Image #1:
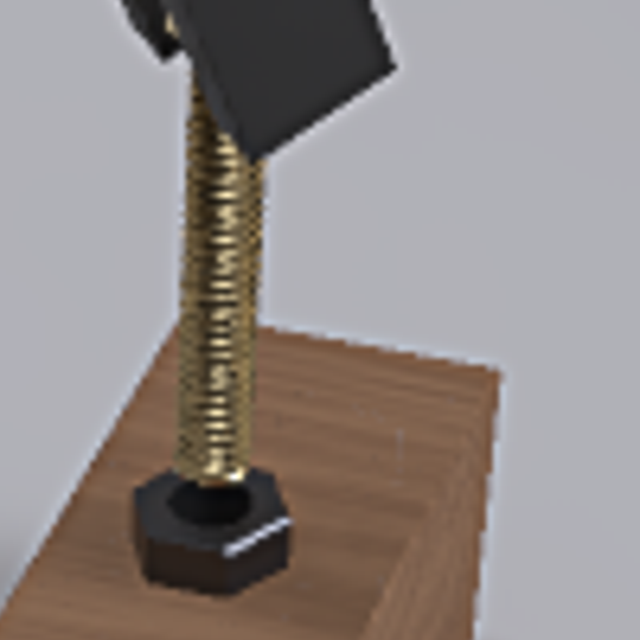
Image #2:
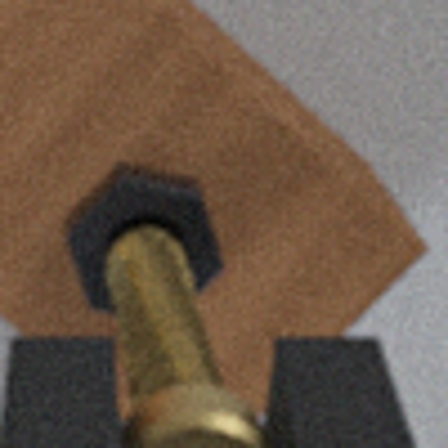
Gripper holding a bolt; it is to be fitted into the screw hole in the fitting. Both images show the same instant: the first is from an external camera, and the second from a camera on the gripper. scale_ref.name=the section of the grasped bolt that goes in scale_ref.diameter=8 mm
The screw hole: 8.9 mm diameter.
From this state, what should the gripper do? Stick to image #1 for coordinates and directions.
It's lined up and straight, so guide it straight in.
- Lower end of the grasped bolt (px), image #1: (212, 463)
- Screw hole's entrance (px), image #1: (210, 501)
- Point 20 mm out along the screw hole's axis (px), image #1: (218, 330)
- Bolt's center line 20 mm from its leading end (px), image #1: (220, 289)
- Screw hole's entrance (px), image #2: (145, 253)
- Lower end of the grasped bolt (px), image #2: (146, 265)
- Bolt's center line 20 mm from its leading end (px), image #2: (162, 333)
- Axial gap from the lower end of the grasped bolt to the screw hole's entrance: 4 mm
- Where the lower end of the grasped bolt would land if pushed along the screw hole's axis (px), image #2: (143, 252)
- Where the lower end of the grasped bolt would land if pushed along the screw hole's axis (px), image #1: (210, 500)
